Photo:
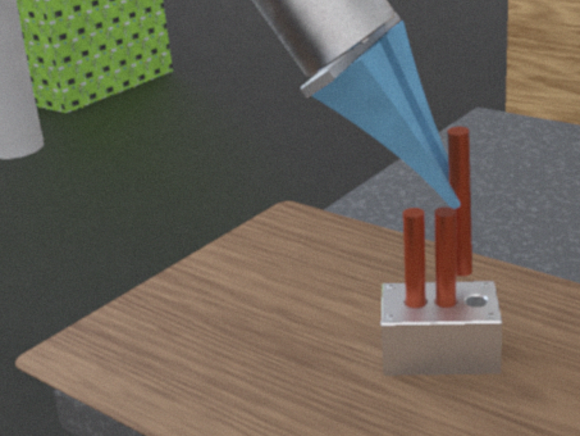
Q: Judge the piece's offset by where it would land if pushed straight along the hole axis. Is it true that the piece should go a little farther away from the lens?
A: No
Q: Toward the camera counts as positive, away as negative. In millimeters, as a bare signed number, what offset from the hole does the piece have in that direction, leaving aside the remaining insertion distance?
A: -17
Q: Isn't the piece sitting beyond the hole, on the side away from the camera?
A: Yes
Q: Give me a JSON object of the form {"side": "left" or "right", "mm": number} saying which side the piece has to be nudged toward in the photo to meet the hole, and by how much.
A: {"side": "right", "mm": 8}
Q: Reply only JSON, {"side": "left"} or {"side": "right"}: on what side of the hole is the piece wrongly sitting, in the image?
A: {"side": "left"}
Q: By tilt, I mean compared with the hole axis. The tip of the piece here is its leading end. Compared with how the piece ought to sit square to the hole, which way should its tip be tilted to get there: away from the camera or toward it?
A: Toward it
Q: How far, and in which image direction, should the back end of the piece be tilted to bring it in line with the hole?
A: 1.5° to the right
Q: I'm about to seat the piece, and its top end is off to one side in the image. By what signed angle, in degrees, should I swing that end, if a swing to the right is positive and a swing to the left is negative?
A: 1.5°
